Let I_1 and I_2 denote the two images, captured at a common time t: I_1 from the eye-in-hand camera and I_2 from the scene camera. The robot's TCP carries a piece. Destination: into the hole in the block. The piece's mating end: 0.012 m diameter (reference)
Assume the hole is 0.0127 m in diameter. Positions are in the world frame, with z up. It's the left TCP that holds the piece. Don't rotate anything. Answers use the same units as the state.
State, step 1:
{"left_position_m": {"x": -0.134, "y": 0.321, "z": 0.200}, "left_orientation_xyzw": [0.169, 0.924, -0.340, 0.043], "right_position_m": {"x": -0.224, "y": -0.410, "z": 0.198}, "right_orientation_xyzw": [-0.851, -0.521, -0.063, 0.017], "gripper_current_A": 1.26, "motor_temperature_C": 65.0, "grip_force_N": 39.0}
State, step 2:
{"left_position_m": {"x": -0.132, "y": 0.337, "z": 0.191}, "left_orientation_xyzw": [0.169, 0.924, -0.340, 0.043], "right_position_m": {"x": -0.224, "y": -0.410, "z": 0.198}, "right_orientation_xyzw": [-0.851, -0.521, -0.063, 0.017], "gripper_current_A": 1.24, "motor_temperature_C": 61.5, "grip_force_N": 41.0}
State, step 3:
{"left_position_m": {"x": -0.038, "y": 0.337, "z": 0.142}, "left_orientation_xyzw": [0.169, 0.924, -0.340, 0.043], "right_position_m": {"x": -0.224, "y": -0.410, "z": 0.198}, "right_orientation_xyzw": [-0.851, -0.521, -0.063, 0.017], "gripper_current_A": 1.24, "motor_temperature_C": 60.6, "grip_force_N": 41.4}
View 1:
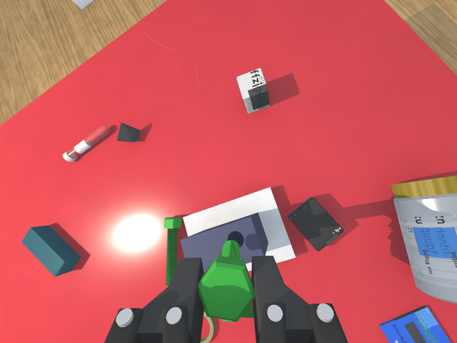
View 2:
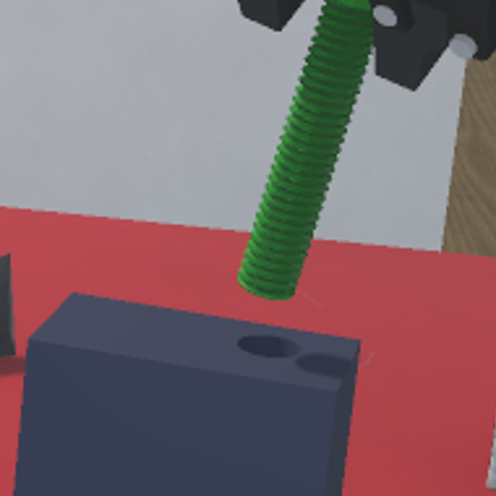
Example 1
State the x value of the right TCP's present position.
-0.224 m
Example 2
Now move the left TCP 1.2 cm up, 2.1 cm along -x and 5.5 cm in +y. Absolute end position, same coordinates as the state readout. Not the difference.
{"x": -0.059, "y": 0.392, "z": 0.154}
